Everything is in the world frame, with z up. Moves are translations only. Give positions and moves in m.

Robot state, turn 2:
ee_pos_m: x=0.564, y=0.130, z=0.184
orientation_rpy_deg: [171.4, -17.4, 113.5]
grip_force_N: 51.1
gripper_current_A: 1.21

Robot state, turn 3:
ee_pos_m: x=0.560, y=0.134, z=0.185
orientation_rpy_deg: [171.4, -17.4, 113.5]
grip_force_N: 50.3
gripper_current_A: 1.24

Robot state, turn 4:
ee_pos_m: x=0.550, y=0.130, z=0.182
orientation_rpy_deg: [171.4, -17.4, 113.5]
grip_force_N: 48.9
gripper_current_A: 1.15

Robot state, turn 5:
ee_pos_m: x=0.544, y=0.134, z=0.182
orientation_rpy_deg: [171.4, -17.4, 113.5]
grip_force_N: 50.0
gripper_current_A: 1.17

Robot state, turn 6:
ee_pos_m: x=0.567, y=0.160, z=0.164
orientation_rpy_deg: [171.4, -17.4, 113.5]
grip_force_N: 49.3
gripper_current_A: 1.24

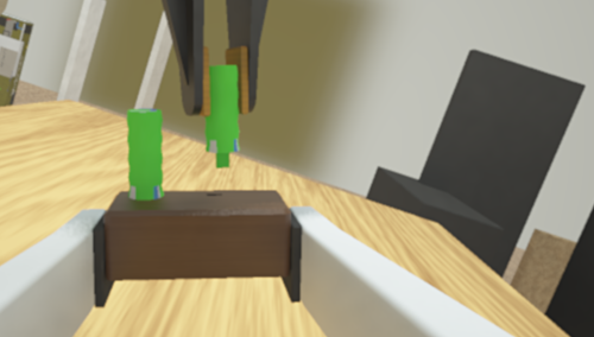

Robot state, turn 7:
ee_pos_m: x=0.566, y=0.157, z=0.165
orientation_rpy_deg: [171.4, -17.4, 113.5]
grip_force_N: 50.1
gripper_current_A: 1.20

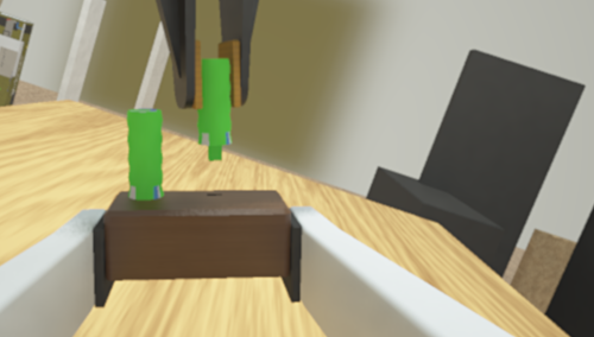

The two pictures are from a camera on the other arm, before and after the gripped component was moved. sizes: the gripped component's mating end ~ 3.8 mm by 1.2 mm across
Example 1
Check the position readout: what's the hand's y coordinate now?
0.157 m
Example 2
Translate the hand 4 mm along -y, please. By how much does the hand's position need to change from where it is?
x=0.000, y=-0.004, z=0.000
